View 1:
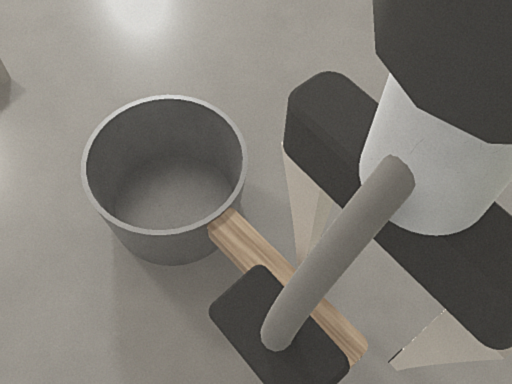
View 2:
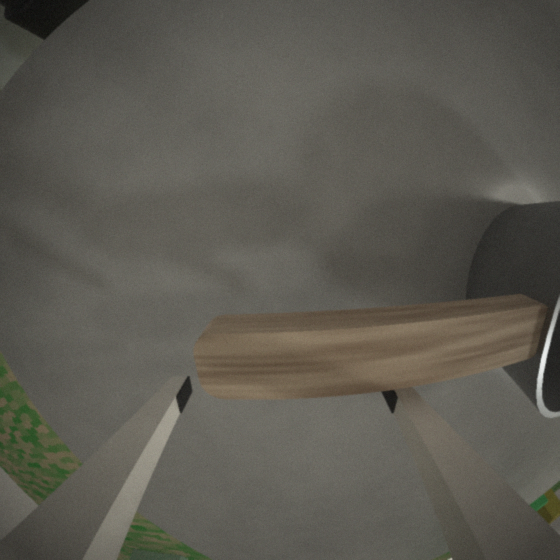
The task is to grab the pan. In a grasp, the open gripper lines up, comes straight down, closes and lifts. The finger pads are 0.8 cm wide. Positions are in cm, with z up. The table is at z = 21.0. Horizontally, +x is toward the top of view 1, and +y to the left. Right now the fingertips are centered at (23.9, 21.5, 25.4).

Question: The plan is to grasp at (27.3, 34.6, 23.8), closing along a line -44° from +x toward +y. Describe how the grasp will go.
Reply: It swings in the fingers, since they grip too far from its center of mass.
